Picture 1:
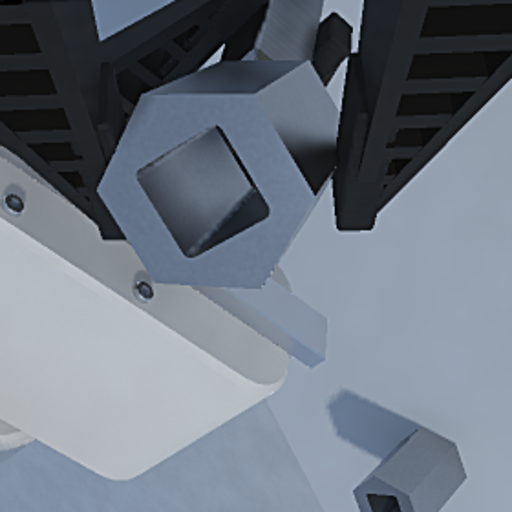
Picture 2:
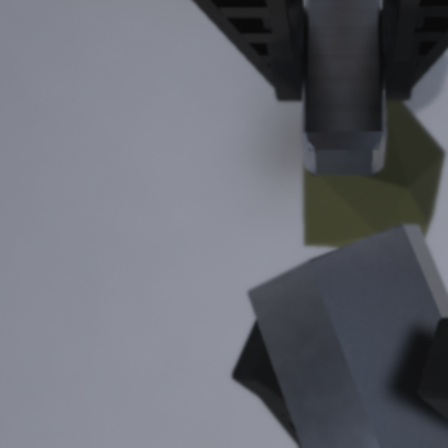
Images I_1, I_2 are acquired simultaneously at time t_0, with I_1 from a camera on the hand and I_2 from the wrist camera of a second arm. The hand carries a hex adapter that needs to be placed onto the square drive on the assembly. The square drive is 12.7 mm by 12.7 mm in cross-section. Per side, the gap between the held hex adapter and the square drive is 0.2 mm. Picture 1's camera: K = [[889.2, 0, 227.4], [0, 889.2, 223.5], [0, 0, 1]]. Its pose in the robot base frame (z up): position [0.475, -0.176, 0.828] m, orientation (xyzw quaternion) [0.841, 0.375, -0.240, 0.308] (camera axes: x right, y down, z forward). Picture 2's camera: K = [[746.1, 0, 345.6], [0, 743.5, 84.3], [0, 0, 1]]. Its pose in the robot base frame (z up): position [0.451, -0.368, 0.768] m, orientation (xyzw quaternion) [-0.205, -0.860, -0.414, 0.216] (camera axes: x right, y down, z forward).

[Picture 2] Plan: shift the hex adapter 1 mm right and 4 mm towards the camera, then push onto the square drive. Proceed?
Not yet. Swing the hex adapter's back end 22° left and 15° towards the camera, pivoting on its leading end. Turn it 12° counterclockwise, as seen from its back end. Then make that move, and push it straight on.
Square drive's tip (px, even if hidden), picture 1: [257, 97]
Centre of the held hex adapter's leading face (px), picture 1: [267, 137]
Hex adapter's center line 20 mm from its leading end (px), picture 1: [234, 165]
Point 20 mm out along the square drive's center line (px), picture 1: [239, 171]
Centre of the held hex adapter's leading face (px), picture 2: [336, 255]
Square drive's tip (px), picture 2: [343, 162]
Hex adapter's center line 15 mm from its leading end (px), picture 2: [374, 354]
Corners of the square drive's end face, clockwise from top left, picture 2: [308, 147], [379, 147], [376, 177], [311, 177]
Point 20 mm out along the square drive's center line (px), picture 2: [344, 292]
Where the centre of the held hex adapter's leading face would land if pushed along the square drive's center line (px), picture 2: [336, 173]
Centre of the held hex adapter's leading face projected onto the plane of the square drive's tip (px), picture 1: [277, 89]
